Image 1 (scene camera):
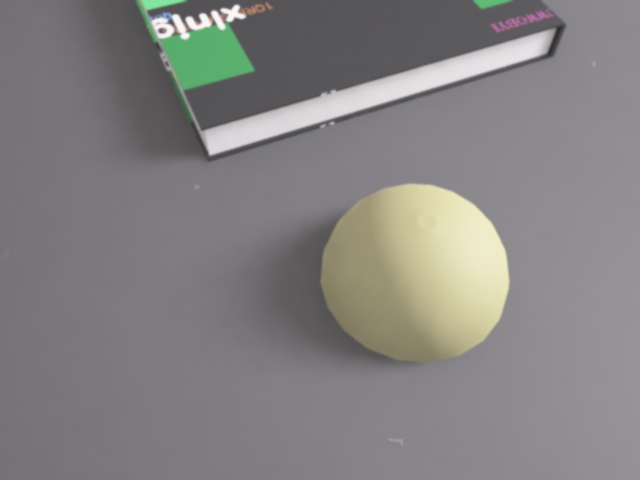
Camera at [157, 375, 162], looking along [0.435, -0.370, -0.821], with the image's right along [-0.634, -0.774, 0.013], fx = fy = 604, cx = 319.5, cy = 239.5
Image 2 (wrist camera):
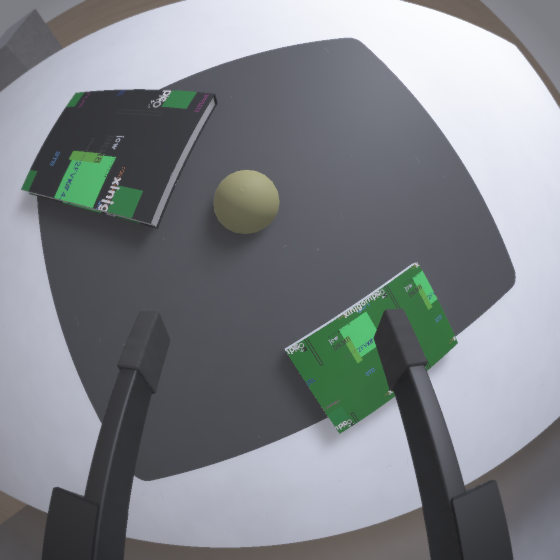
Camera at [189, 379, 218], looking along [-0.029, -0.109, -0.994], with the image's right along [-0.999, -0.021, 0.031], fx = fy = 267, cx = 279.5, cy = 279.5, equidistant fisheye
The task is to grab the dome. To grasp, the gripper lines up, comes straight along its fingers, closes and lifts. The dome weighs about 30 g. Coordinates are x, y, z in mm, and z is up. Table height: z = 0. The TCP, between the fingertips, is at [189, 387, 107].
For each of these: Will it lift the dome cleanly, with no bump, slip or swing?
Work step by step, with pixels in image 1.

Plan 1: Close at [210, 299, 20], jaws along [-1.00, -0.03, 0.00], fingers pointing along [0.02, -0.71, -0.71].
Open fingertips: [293, 173] and [534, 392]
Their height above the table: 20 mm
Way in: clear.
The fingers overlap it by 7 mm from their tips.
They meet a corner or a slope.
That's too steep for friction to hold.
Answer: No
